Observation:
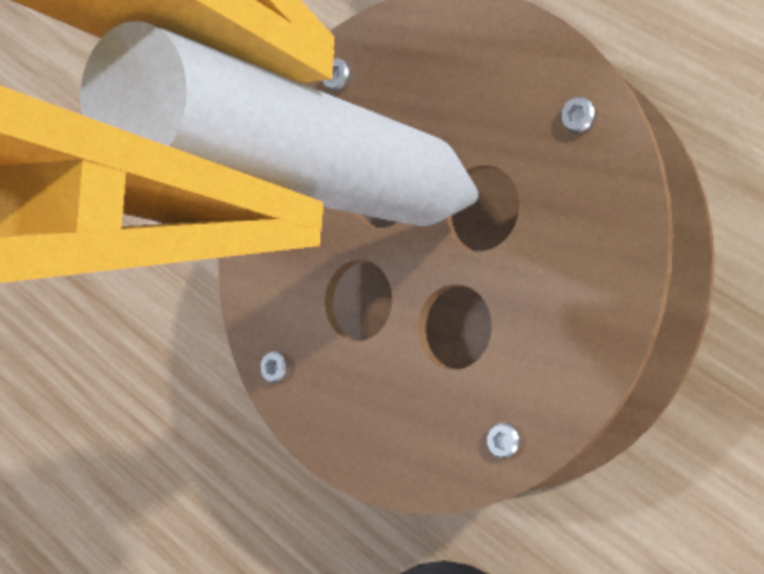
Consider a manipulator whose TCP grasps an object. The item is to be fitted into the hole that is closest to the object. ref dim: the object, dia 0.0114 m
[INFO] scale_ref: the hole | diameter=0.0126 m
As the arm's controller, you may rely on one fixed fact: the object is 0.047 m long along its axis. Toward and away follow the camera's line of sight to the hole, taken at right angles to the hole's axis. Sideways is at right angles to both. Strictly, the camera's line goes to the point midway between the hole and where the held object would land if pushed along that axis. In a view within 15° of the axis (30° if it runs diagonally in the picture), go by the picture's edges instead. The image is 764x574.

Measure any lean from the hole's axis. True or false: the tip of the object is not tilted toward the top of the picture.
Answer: False

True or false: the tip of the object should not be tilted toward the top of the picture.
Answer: True

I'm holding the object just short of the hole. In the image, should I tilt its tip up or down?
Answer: Down

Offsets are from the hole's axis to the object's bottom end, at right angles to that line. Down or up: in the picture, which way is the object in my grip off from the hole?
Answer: up

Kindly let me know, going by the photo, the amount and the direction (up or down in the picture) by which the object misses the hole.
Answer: Up, 1 mm

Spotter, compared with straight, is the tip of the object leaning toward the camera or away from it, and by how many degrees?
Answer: Away from the camera, 2°

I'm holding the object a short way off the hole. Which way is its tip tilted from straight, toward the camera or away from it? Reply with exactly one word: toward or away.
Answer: away

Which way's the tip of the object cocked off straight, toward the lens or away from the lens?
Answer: Away
